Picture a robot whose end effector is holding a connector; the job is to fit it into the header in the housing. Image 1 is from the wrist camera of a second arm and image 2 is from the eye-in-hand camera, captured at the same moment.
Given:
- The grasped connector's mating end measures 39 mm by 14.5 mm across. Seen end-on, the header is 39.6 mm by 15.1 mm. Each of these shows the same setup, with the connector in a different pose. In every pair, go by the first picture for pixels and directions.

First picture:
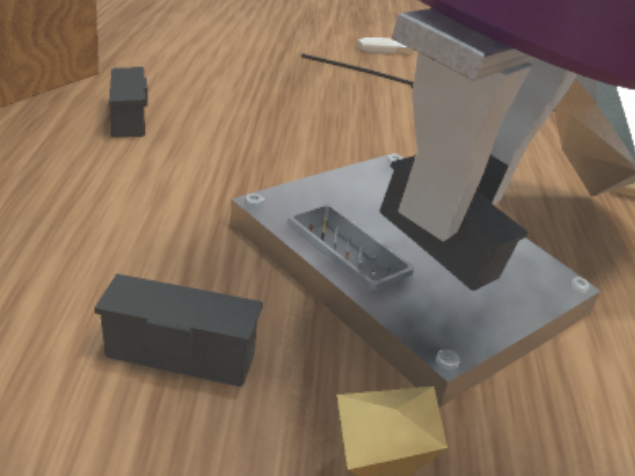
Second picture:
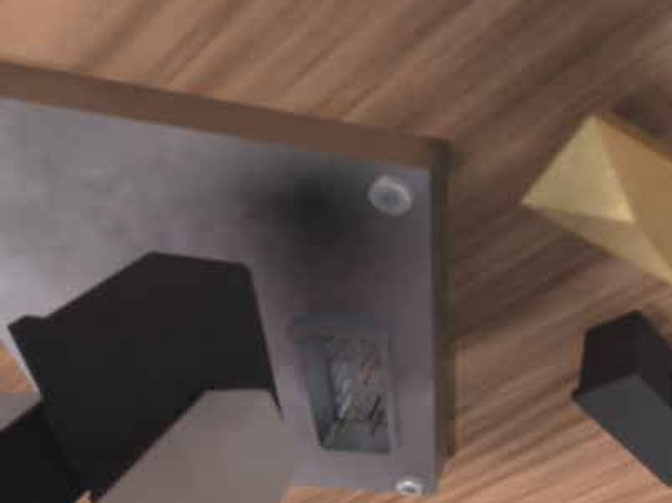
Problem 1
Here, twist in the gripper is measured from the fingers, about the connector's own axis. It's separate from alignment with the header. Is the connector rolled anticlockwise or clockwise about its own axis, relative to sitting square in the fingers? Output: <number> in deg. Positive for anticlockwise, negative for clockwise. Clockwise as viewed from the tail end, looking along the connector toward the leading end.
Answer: -10
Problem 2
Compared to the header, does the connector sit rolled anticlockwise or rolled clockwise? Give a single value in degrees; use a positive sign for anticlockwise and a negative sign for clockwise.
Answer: 3
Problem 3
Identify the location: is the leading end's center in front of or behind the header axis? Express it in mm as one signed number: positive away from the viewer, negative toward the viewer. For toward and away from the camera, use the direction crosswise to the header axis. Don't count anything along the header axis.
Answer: -6.4
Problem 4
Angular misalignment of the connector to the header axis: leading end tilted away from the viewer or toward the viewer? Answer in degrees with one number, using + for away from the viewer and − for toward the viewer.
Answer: 2
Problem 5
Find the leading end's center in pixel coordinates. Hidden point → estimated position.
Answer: [438, 243]
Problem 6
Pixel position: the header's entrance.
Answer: [349, 240]

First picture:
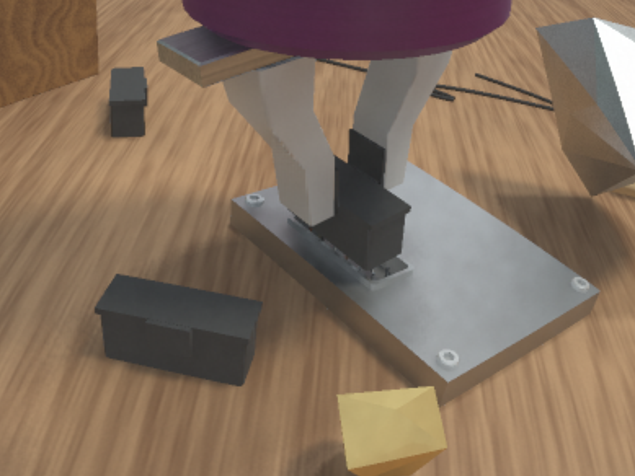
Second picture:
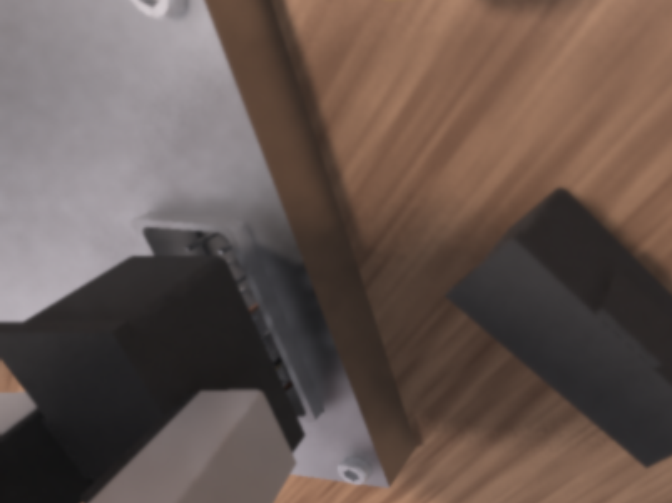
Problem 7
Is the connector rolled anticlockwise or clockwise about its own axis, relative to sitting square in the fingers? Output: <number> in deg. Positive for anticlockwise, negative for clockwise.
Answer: 0
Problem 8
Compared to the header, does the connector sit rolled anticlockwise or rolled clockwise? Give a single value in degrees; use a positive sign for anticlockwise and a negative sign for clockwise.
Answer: 0
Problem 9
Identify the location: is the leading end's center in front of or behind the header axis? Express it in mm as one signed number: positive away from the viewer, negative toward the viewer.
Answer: -0.5
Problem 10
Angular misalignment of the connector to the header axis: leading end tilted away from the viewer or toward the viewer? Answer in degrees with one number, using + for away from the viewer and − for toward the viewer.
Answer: 6
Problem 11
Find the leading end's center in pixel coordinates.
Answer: [342, 229]
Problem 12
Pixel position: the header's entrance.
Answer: [349, 240]

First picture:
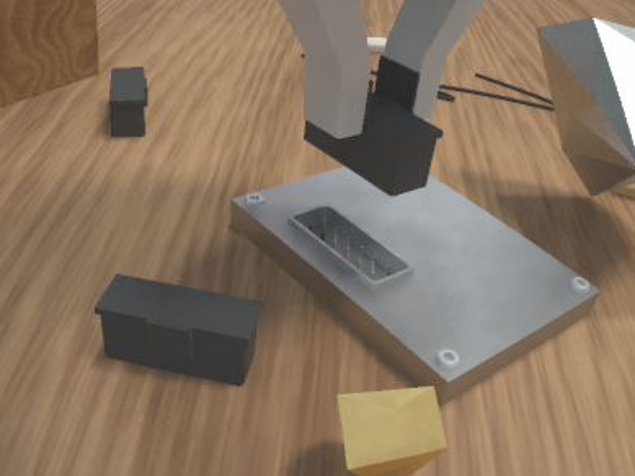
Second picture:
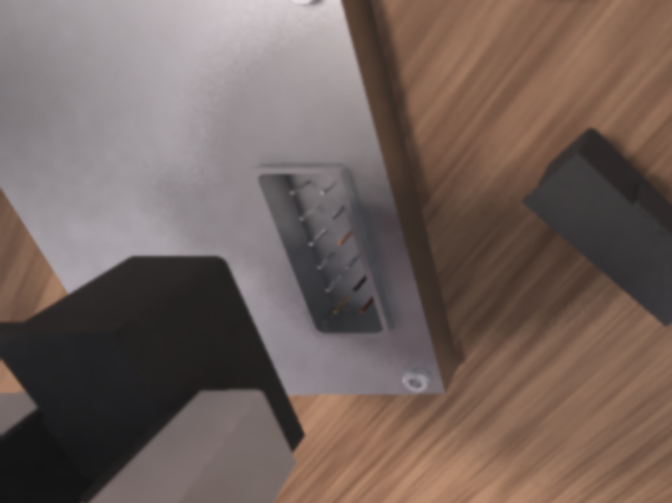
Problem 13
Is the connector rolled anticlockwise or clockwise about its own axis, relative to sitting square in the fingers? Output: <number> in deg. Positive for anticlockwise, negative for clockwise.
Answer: 0
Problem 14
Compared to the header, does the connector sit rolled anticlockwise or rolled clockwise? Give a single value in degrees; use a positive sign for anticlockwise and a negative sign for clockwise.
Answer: 0
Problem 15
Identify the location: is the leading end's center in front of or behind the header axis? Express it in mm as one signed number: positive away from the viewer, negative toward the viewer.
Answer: 0.0
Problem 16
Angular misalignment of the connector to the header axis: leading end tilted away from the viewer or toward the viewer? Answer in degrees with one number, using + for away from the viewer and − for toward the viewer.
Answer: 0
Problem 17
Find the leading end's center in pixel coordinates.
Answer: [362, 161]
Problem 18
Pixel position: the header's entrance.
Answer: [349, 240]

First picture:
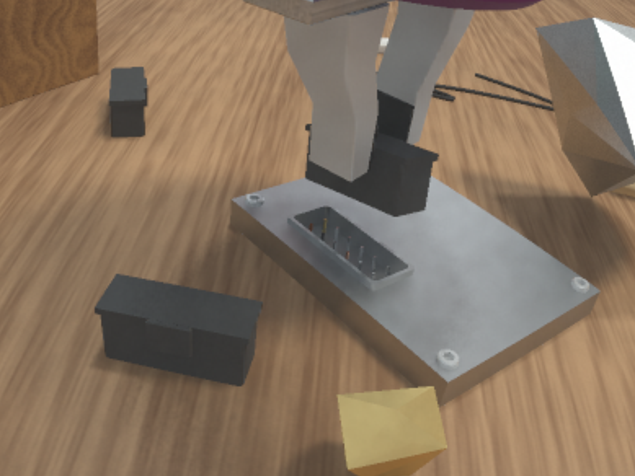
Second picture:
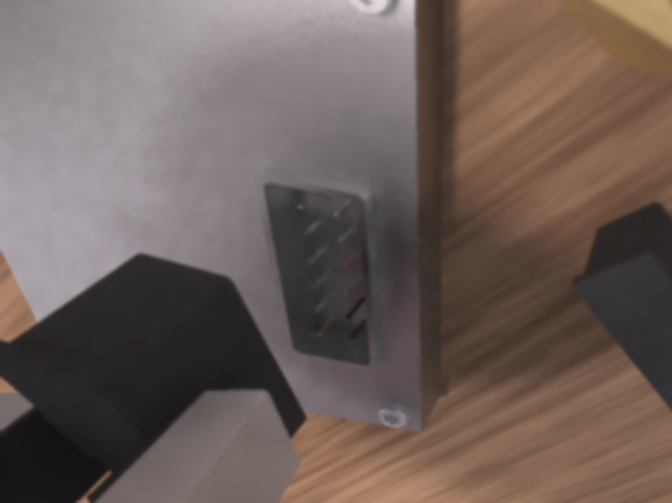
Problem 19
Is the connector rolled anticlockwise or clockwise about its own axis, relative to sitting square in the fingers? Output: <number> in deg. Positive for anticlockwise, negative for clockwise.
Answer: -9
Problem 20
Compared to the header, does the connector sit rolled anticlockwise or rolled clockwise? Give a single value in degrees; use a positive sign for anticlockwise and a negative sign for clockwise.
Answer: 3
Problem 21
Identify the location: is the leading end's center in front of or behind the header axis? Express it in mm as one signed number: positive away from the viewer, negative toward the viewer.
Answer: 5.8
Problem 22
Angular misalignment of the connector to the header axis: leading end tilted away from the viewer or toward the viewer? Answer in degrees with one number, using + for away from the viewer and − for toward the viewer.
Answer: -11
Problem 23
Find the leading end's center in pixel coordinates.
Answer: [363, 193]
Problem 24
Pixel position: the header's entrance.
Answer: [349, 240]
